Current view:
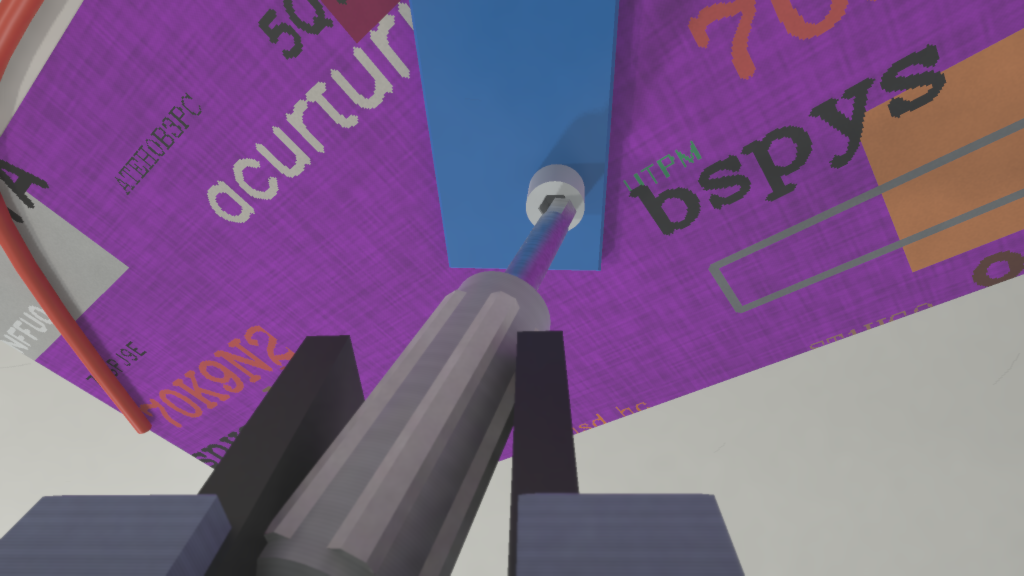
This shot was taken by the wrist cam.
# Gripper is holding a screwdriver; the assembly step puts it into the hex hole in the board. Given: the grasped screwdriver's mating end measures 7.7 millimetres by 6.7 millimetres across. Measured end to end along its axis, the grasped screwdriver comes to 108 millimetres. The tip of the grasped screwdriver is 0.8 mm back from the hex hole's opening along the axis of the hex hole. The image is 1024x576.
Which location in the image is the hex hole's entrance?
(555, 208)
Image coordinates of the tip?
(562, 209)
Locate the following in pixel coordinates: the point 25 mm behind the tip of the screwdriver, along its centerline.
(537, 253)
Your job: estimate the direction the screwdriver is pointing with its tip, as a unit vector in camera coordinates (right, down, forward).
[0.32, -0.52, 0.79]
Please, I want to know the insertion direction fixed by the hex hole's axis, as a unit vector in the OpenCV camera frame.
[0.12, -0.62, 0.78]
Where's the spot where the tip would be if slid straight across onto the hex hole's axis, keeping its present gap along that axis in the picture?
(554, 209)
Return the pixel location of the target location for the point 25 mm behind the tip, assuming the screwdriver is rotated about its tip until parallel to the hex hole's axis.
(559, 263)
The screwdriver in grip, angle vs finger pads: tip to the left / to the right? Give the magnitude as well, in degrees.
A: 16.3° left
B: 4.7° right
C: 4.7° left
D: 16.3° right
D
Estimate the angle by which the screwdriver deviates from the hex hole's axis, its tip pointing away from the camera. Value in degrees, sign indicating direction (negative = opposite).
4.6
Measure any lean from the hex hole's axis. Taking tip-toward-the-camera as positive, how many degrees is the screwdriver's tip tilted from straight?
-4.6 degrees
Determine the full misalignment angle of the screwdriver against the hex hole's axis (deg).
12.7°
